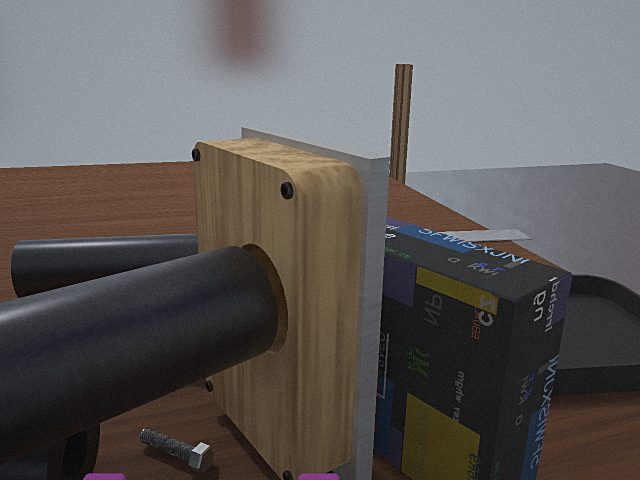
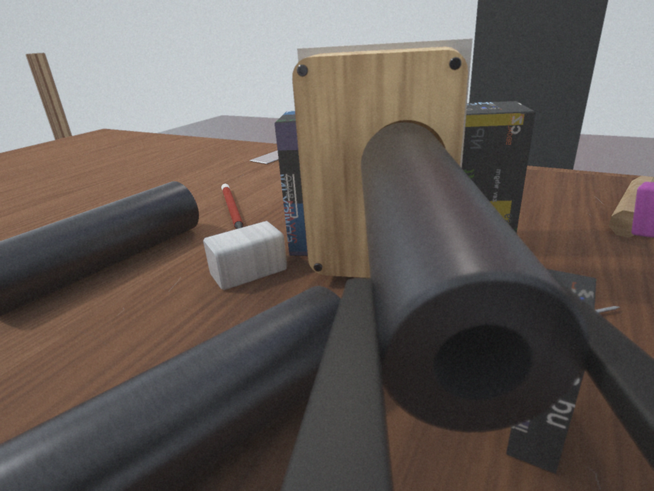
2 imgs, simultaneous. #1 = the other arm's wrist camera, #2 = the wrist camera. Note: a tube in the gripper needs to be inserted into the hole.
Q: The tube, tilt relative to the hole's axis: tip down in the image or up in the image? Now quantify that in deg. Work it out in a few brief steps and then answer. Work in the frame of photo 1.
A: Tip at (241, 300)
50 mm back along its center line: (95, 349)
If it were straight, that would be at (86, 340)
The difference has a component of 10.8 px down in the image
At about 3.54 px/mm, that's 10.8 / 3.54 = 3.1 mm
Its rear end leans asin(3.1 / 50) = 4° that way, so its tip points up in the image
Answer: 4° up
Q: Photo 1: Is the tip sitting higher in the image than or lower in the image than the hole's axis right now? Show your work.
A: Tip at (241, 300), hole at (258, 298)
Gap along the axis ≈ 5.8 mm
Pushed straight in, it lands at (257, 296)
Its miss has a component of 2.0 px up in the image
Scale that way ≈ 2.92 px/mm
Offset = 2.0 / 2.92 = 0.7 mm
Answer: higher
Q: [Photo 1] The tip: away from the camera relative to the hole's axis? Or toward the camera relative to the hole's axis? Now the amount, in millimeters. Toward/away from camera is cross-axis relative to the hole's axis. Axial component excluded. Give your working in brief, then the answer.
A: Photo 1: tip at (241, 300), hole at (258, 298)
Photo 2: tip at (401, 164), hole at (405, 160)
Let g be the gap along the axis, d the offset away from photo 1's camera, and s the offset downward in photo 1
s ≈ -0.7 mm
In photo 1 it looks 5.7 mm out along the axis: 0.9 g + 0.43 d = 5.7
In photo 2 it looks -1.4 mm across the axis (right is positive): -0.82 d + 0.58 s = -1.4
Solving: g = 5.8 mm, d = 1.2 mm
Answer: 1.2 mm away
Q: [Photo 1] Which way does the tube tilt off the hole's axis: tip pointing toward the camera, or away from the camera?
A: away
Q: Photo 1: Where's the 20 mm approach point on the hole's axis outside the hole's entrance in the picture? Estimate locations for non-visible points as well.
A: (204, 312)
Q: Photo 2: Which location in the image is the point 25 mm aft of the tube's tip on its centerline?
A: (408, 180)
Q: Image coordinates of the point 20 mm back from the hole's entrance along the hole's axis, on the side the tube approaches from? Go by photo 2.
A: (403, 173)
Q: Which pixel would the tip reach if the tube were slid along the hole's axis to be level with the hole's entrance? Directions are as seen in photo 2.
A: (402, 160)
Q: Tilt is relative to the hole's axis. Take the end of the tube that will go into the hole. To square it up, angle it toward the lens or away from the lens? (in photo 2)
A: Toward the lens
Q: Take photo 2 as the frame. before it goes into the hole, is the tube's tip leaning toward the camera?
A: no
